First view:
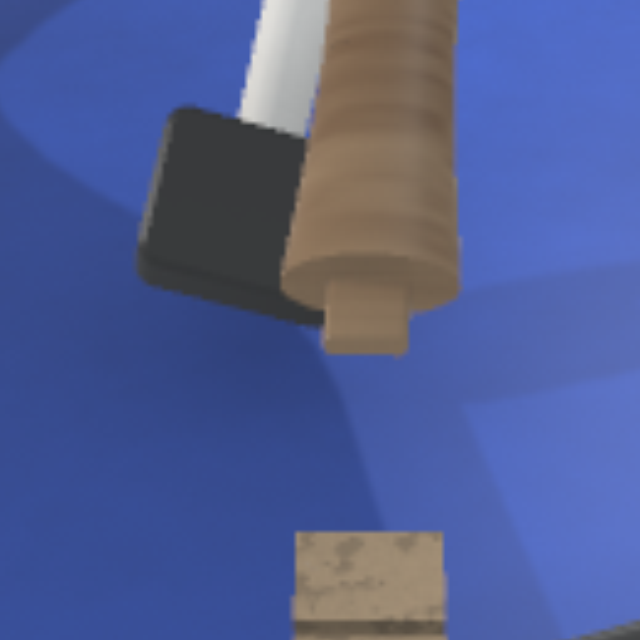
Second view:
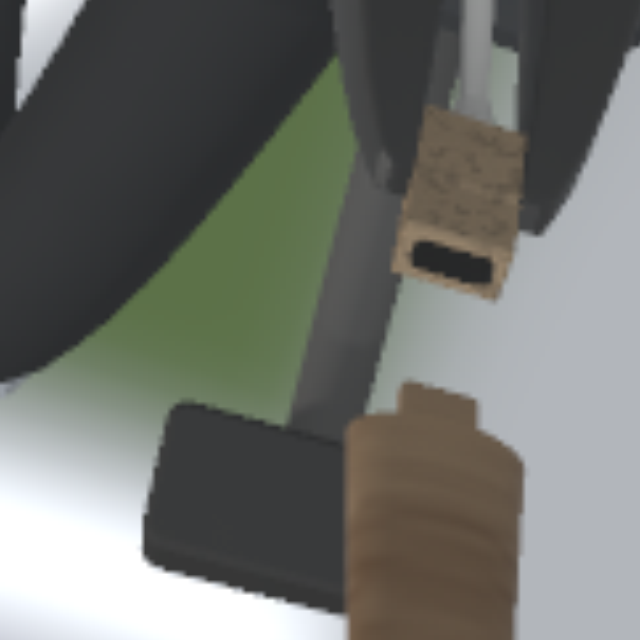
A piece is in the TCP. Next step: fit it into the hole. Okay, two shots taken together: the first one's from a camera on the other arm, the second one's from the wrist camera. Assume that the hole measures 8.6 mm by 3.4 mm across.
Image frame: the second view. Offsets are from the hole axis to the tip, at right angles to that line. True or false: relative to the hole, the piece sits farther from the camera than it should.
False

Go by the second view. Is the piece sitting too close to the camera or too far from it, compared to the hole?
Too close

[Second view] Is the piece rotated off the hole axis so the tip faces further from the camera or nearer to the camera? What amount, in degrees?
nearer, 1°

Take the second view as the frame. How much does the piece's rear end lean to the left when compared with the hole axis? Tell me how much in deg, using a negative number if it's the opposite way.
-4

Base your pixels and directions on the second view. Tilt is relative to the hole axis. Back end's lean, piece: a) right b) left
a

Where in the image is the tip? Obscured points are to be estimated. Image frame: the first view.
(365, 346)

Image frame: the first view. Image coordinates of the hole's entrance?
(368, 552)

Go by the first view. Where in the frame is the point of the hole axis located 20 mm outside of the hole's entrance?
(366, 367)

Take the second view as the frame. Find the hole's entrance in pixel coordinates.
(452, 263)

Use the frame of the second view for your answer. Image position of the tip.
(437, 398)

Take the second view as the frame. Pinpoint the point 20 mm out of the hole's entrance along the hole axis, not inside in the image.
(437, 385)

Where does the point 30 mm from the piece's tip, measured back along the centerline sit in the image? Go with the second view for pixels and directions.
(431, 632)

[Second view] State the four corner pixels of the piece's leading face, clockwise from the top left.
(401, 377), (480, 399), (472, 418), (394, 397)

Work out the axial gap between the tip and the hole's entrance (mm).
24.0 mm

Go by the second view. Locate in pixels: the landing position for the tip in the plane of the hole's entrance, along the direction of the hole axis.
(456, 250)

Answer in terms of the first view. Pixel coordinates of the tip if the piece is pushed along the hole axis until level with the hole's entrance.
(367, 564)

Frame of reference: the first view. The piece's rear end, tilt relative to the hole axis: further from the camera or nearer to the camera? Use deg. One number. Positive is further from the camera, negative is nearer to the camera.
0
